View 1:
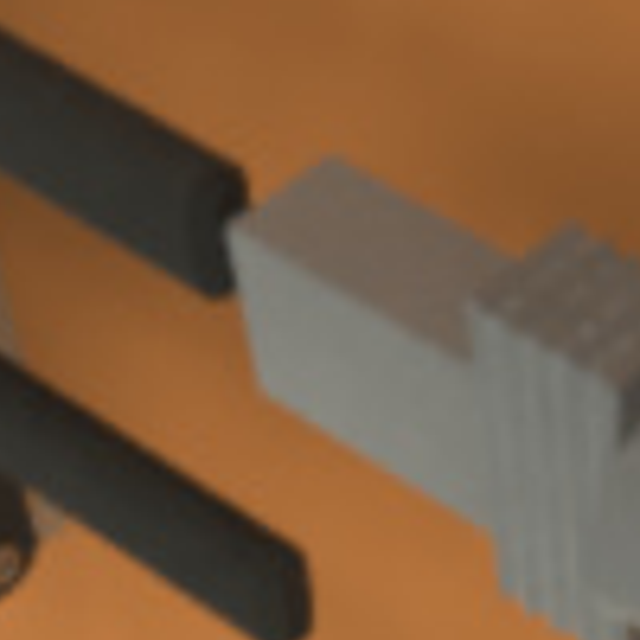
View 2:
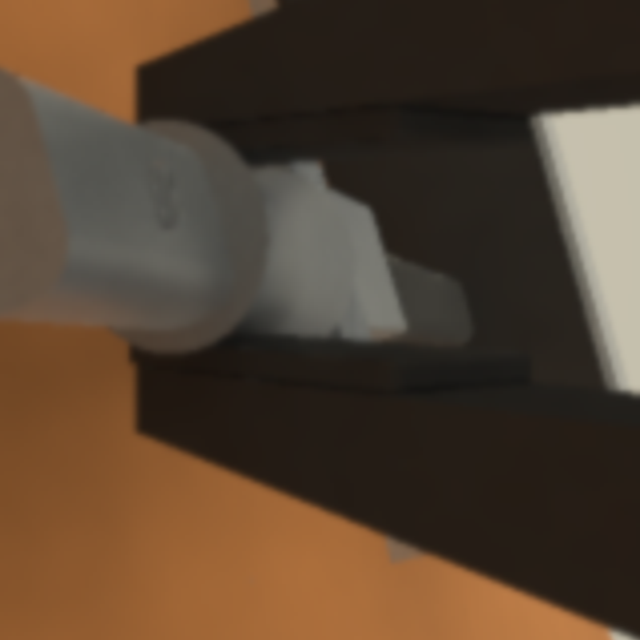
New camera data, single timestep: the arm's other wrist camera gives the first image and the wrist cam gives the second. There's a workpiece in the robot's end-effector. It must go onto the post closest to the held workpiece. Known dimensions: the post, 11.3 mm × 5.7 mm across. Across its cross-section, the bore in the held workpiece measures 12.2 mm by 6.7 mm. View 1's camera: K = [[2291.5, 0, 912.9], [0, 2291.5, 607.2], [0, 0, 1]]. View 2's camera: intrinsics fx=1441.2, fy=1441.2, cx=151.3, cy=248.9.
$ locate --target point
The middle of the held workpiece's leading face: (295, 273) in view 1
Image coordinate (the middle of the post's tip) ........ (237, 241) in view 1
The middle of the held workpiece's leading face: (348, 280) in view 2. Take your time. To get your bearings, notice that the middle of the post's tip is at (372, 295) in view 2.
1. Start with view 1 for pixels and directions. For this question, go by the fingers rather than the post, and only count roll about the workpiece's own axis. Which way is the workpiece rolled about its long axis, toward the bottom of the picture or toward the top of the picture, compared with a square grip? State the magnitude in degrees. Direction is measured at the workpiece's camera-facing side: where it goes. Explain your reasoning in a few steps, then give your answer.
Across its leading end, its midline runs from (240, 312) to (347, 236)
Square in the fingers, that would run from (239, 293) to (347, 255)
So it's rolled about 18° toward the bottom of the picture
So: 18° down

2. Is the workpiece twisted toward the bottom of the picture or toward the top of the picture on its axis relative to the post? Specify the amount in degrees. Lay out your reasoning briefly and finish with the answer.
Across its leading end, its midline runs from (240, 312) to (347, 236)
Matched to the post, that would run from (240, 310) to (347, 238)
So it's rolled about 2° toward the bottom of the picture
So: 2° down

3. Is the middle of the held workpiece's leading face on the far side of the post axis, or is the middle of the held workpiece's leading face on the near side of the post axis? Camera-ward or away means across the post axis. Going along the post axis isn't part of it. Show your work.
View 1: leading end at (295, 273), post at (237, 241)
View 2: leading end at (348, 280), post at (372, 295)
Let g be the gap along the axis, d the offset away from view 1's camera, and s the offset downward in view 1
s ≈ -0.2 mm
In view 1 it looks 4.4 mm out along the axis: 0.79 g + 0.62 d = 4.4
In view 2 it looks 3.2 mm out along the axis: 0.21 g + 0.88 d - 0.42 s = 3.2
Solving: g = 3.4 mm, d = 2.7 mm
So: Far side
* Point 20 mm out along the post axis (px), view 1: (453, 371)
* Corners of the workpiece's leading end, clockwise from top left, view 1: (221, 223), (333, 148), (360, 318), (258, 394)
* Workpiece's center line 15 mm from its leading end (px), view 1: (456, 369)
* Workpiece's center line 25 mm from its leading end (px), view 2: (293, 267)
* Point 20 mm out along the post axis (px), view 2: (334, 286)
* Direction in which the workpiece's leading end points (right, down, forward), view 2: [0.35, 0.08, 0.93]
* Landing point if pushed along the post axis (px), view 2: (354, 282)
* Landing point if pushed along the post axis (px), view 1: (259, 252)

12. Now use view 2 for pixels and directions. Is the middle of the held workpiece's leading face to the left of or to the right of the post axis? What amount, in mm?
2.2 mm left

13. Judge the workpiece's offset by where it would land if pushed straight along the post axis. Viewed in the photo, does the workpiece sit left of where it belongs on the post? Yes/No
Yes
